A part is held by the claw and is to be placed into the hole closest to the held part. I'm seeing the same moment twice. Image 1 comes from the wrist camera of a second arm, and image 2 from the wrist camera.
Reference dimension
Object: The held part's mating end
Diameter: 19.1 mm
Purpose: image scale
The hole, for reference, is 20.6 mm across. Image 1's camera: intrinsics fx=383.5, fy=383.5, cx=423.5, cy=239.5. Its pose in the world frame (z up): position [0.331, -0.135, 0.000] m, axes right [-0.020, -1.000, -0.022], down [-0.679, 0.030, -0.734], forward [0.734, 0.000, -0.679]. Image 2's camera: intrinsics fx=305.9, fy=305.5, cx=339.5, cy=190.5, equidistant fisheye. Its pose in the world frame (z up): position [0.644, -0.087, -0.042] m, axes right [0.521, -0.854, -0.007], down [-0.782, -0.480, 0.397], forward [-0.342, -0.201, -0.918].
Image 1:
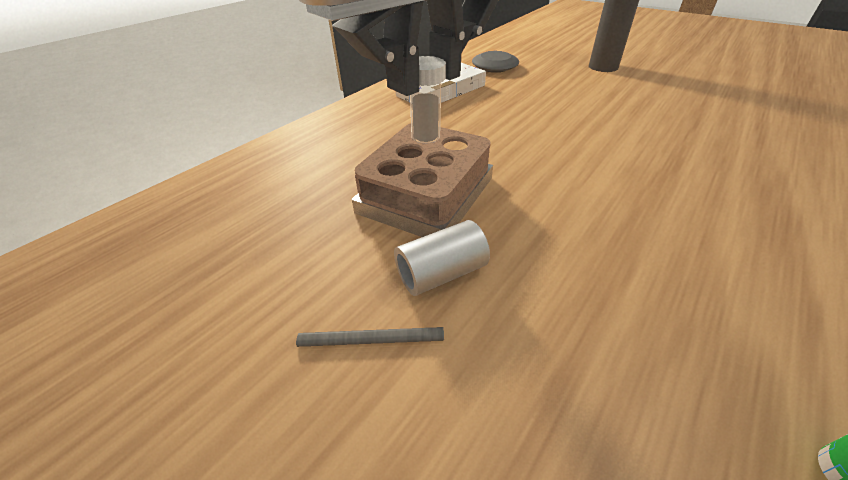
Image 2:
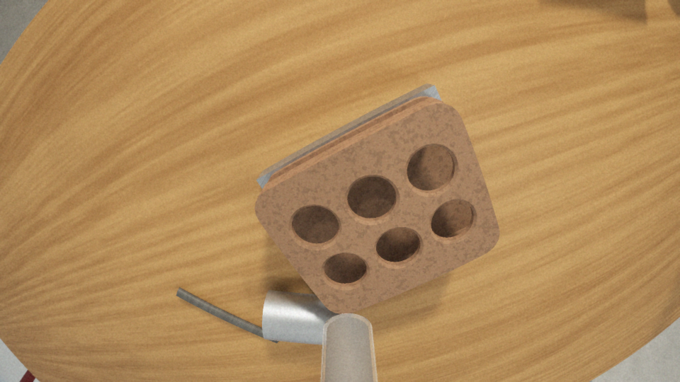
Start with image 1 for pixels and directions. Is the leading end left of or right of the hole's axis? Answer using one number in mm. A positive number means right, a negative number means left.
+2.2

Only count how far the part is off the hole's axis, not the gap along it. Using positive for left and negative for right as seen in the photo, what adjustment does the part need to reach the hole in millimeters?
+2.2 mm

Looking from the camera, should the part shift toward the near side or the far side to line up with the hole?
Far side

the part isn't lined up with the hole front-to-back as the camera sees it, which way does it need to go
back, away from the camera
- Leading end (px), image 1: [425, 137]
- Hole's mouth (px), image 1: [423, 176]
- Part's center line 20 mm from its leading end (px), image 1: [425, 108]
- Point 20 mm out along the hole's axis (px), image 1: [422, 151]
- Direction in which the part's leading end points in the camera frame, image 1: [0.01, 0.73, 0.68]
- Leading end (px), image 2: [347, 327]
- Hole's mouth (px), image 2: [345, 272]
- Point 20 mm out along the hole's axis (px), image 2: [345, 301]
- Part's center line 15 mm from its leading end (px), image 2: [348, 358]
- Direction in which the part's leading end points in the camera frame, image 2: [0.00, -0.41, 0.91]
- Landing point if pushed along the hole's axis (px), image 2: [346, 277]
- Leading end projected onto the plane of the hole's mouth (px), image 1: [426, 178]
